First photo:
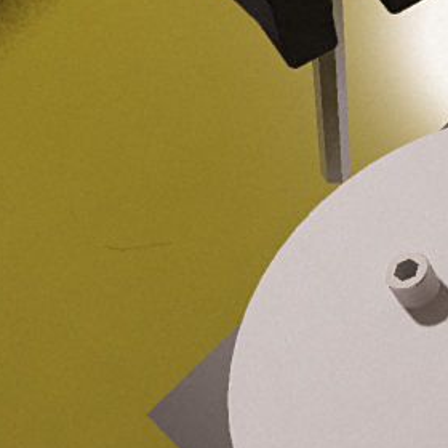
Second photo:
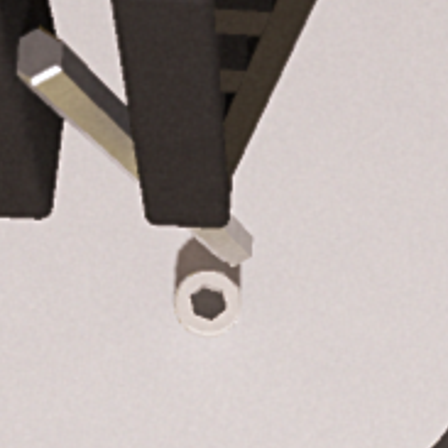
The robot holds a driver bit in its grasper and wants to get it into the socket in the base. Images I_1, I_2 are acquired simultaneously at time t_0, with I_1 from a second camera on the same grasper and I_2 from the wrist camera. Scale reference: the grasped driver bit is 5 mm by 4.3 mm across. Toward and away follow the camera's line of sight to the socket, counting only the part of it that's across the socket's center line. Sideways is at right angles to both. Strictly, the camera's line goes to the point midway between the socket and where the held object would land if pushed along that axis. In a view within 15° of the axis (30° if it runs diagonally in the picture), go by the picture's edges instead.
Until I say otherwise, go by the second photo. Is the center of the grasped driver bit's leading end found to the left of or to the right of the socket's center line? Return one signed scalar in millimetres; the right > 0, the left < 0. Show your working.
Tip at [235, 247], socket at [208, 301]
Gap along the axis ≈ 35.7 mm
Pushed straight in, it lands at [224, 280]
Its miss has a component of 16.0 px to the right
Scale that way ≈ 7.18 px/mm
Offset = 16.0 / 7.18 = 2.2 mm
So: 2.2
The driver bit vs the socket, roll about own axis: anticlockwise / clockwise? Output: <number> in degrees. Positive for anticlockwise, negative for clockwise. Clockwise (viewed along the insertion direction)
-14
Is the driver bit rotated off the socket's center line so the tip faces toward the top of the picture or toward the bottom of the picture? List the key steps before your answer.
Tip at [235, 247]
50 mm back along its center line: [80, 97]
If it were straight, that would be at [260, 172]
The difference has a component of 74.9 px toward the top of the picture
At about 11.37 px/mm, that's 74.9 / 11.37 = 6.6 mm
Its back end leans asin(6.6 / 50) = 8° that way, so its tip points toward the bottom of the picture
So: down
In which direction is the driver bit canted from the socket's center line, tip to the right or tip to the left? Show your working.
Tip at [235, 247]
50 mm back along its center line: [80, 97]
If it were straight, that would be at [260, 172]
The difference has a component of 180.1 px to the left
At about 11.63 px/mm, that's 180.1 / 11.63 = 15.5 mm
Its back end leans asin(15.5 / 50) = 18° that way, so its tip points to the right
So: right
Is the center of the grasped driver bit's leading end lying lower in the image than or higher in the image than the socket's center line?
higher
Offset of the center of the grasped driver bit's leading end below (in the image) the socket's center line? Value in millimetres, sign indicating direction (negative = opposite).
-3.1
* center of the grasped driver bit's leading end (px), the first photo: [335, 174]
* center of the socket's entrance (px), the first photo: [406, 269]
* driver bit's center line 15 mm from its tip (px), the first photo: [331, 110]
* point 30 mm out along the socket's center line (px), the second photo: [214, 277]
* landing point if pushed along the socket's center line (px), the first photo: [405, 285]
